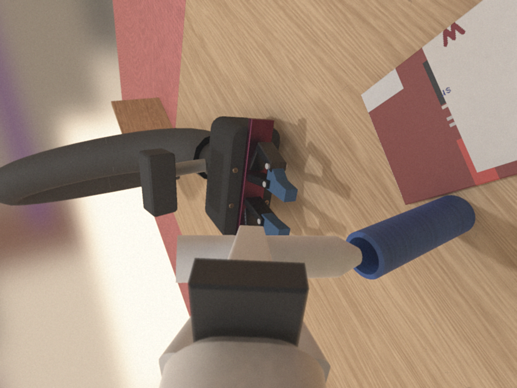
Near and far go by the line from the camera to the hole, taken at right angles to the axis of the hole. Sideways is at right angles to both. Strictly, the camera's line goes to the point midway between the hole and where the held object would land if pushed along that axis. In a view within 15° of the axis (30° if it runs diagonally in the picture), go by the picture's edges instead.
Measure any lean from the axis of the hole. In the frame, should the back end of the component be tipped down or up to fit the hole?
down

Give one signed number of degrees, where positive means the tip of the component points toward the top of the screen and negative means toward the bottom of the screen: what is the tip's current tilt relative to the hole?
-20

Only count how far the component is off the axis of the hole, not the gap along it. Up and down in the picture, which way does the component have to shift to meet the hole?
Down

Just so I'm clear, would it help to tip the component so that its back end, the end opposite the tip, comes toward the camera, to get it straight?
Yes

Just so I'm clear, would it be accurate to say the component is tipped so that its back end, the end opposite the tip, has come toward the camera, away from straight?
No

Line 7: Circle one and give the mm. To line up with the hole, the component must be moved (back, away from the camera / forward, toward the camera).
Back, away from the camera, 5 mm
